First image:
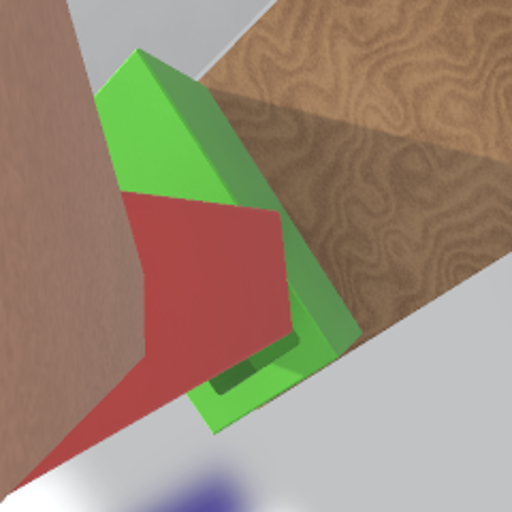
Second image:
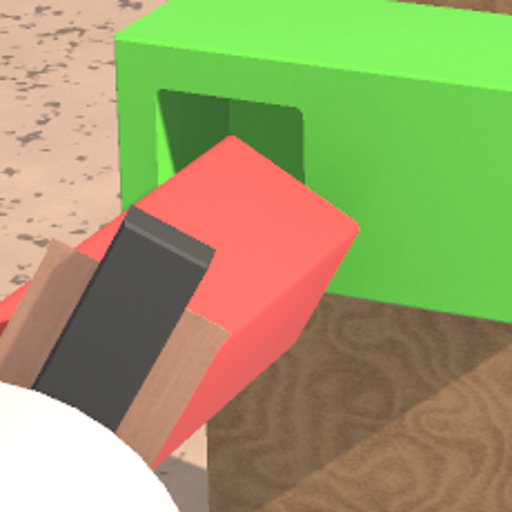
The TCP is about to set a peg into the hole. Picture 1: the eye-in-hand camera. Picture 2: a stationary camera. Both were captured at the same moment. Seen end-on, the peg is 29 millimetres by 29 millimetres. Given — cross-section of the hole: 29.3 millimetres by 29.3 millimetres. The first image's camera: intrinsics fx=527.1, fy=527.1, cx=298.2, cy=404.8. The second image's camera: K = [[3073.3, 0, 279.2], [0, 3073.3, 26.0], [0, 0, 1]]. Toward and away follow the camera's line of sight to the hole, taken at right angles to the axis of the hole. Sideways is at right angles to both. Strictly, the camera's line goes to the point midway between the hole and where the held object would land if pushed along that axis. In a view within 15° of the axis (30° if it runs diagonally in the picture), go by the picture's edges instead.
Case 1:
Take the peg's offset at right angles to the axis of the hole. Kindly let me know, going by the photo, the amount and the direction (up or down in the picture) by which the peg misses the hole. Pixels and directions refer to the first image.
Up, 10.6 mm

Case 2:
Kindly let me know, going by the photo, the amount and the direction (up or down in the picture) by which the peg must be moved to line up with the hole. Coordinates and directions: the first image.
Down, 10.6 mm

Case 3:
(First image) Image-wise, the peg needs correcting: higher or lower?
Lower

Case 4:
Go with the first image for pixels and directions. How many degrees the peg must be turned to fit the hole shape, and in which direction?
29° counterclockwise

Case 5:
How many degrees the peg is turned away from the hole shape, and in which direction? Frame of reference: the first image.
29° clockwise

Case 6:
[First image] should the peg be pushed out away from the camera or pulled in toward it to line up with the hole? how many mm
pushed out away from the camera, 6.6 mm

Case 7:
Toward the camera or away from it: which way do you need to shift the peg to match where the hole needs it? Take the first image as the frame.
Away

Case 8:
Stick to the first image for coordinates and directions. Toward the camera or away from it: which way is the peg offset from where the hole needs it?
Toward
